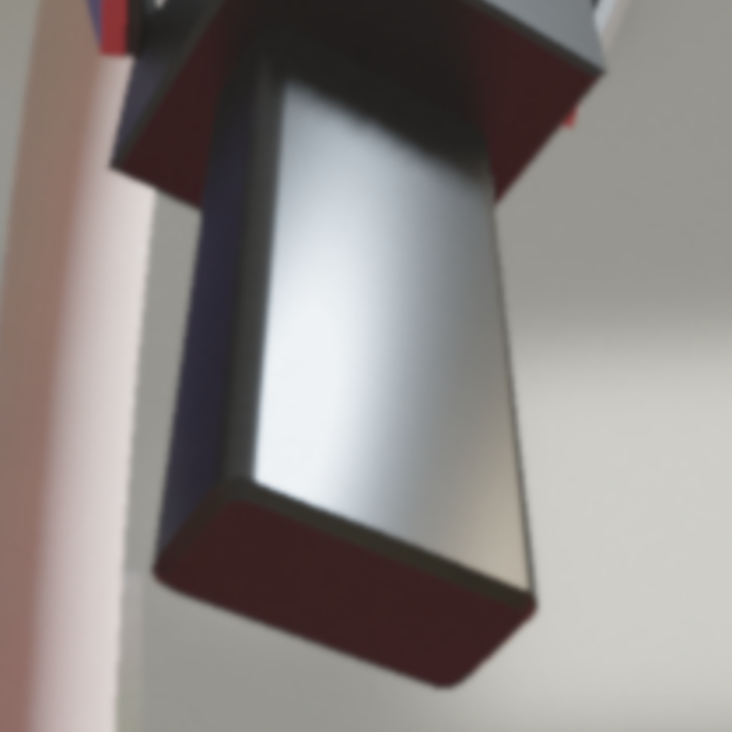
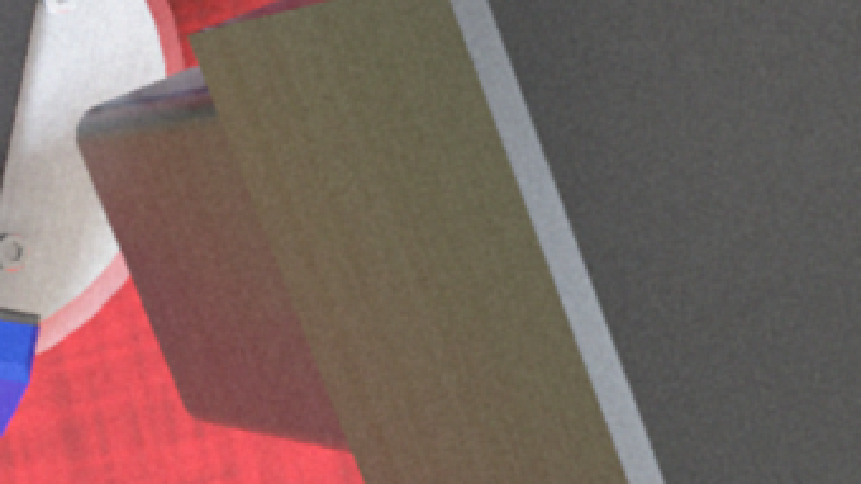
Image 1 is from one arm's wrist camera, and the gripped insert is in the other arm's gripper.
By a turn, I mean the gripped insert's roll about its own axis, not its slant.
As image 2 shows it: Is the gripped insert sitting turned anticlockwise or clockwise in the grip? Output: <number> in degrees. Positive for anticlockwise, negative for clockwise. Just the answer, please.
23

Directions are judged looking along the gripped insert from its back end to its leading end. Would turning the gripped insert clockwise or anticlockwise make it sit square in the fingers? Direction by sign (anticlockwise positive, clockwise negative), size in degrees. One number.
-23

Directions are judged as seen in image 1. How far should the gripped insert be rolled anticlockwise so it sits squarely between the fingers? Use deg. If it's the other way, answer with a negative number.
23
